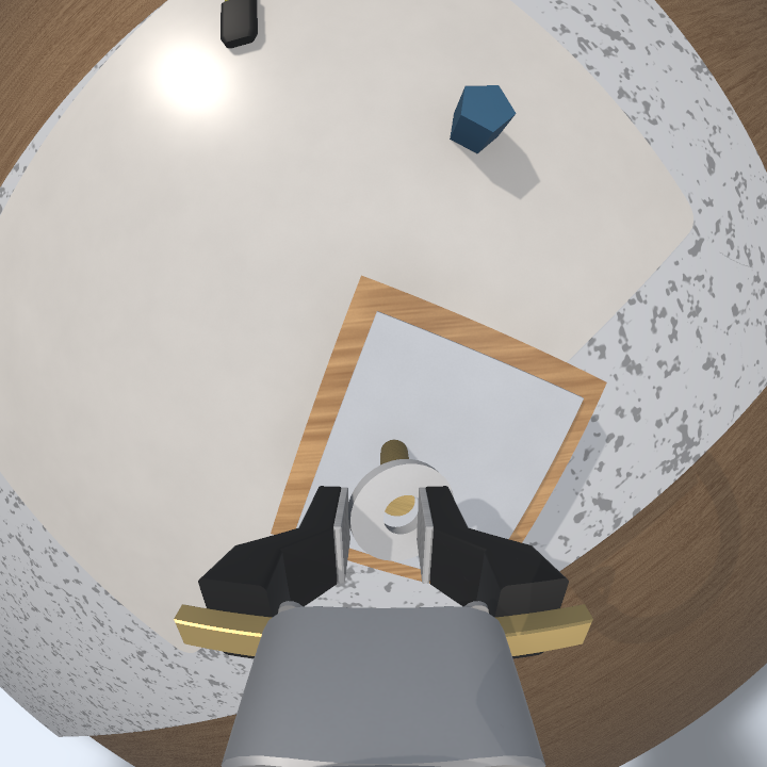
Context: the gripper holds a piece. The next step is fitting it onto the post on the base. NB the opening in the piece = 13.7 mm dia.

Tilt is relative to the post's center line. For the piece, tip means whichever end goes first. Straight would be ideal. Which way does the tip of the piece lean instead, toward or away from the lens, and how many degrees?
Away from the lens, 3°
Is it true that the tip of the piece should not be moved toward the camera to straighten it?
No
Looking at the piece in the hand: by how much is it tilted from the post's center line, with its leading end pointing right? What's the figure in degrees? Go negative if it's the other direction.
-17
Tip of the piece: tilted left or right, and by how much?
Left by 17°
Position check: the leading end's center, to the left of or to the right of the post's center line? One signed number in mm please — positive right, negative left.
0.6
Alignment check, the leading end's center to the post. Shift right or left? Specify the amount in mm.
0.6 mm left
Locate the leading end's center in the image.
(399, 508)
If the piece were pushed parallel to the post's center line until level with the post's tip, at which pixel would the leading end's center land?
(398, 499)
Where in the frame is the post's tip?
(397, 501)
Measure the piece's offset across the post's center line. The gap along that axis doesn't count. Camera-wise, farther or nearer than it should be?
Nearer
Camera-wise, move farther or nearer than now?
Farther
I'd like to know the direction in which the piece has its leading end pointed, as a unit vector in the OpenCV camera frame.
[-0.28, -0.15, 0.95]
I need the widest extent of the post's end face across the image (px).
35
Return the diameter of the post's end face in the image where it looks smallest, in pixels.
30
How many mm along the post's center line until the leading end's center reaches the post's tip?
5.9 mm
